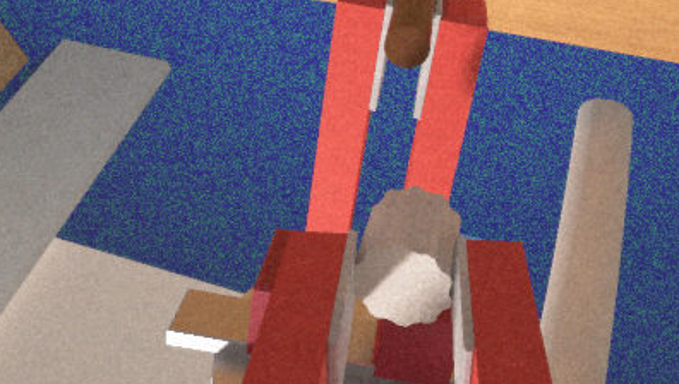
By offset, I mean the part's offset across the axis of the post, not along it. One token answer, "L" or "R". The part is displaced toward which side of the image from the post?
R

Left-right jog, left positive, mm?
6.2 mm

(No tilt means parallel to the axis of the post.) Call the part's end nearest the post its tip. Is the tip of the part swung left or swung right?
It's swung right.

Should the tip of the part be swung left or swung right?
It should be swung left.

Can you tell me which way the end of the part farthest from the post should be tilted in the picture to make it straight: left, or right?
Right

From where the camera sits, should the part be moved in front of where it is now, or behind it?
in front
